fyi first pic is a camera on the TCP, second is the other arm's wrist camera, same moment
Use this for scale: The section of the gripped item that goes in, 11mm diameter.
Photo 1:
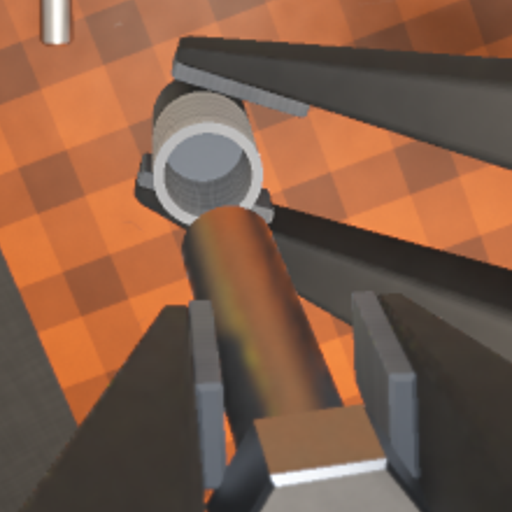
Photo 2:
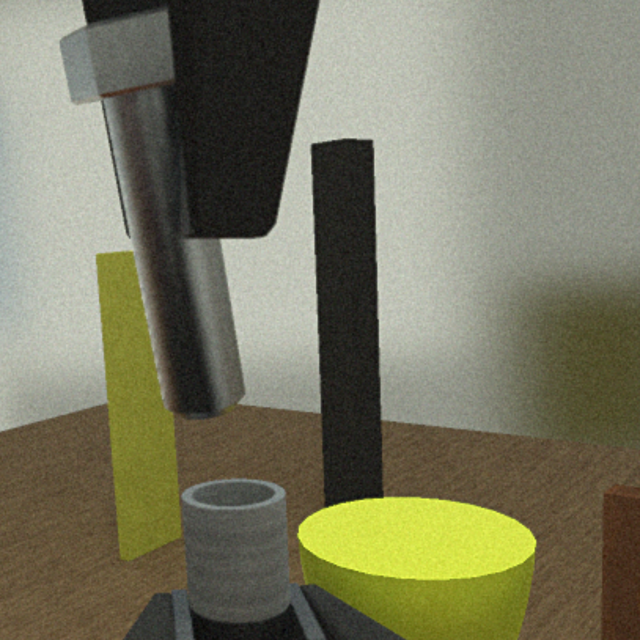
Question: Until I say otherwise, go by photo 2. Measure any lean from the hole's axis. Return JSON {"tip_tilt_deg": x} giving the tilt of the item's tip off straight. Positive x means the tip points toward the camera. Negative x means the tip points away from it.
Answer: {"tip_tilt_deg": -10}
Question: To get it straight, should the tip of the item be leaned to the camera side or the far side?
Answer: Lean it 10° to the camera side.
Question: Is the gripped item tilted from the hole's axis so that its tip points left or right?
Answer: right
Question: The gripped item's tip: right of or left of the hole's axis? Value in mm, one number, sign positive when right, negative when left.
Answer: -2.9
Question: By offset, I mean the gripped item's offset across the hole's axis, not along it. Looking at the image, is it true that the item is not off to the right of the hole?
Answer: Yes
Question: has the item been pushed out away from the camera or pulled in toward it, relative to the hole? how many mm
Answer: pulled in toward the camera, 2.7 mm
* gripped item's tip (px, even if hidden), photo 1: (224, 240)
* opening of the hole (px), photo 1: (207, 175)
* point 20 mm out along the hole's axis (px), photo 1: (216, 233)
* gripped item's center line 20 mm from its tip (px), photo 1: (260, 340)
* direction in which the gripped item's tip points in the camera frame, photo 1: [-0.12, -0.33, 0.94]
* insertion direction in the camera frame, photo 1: [0.01, -0.17, 0.99]
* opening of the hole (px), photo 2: (233, 493)
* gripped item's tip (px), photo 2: (206, 407)
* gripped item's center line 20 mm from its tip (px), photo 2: (179, 261)
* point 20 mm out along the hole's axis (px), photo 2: (224, 350)
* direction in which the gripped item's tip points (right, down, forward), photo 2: [0.20, 0.93, 0.30]
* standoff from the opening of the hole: 12.8 mm
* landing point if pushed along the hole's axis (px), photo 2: (211, 500)
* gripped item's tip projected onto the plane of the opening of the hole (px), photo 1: (218, 203)
